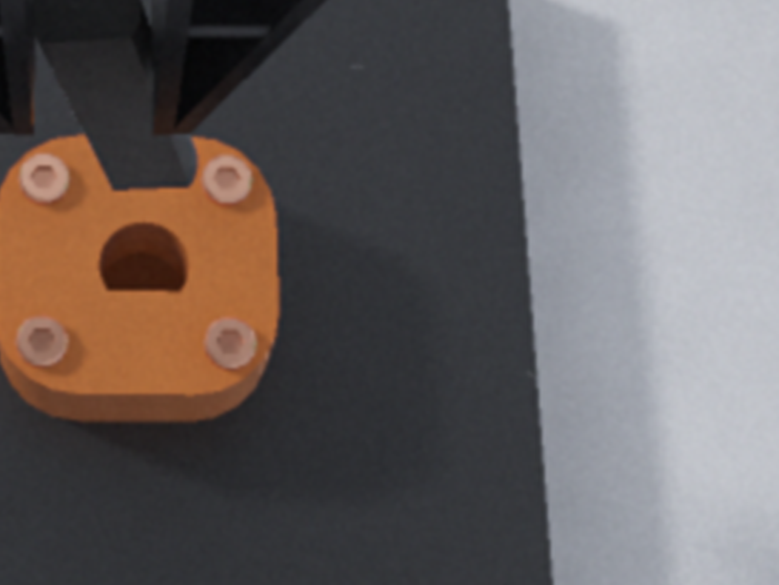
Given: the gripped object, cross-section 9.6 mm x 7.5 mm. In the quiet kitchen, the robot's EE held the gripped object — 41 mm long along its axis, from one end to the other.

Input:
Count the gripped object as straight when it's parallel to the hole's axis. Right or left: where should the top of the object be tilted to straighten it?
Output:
right
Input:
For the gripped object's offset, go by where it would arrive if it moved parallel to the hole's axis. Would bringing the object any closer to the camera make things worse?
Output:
No
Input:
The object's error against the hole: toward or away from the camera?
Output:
Away
